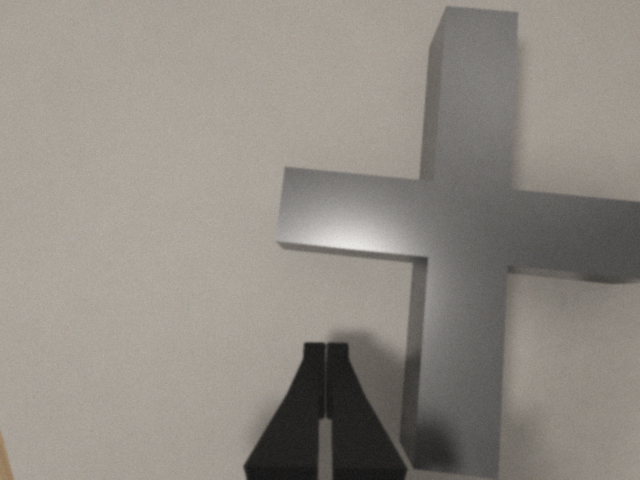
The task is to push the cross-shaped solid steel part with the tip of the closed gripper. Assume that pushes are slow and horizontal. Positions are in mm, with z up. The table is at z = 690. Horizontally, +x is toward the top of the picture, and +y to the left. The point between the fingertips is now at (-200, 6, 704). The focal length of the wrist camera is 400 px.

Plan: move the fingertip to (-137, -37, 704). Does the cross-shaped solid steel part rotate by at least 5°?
Yes.

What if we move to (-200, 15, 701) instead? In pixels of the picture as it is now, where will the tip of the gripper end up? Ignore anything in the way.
(299, 353)

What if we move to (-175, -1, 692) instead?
(345, 282)

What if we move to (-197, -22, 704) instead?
(407, 347)
